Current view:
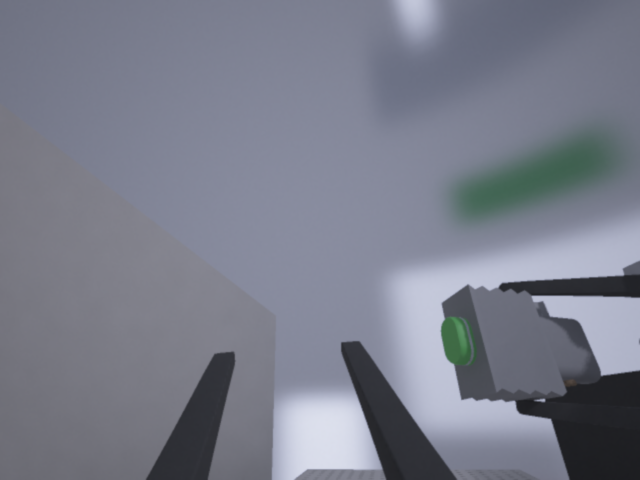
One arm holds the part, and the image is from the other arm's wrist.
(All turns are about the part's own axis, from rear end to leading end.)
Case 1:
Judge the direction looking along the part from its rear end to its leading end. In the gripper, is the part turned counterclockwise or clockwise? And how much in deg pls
12° clockwise

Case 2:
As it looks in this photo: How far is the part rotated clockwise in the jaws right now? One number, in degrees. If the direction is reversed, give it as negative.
-12

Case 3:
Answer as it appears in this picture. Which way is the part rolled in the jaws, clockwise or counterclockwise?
Counterclockwise
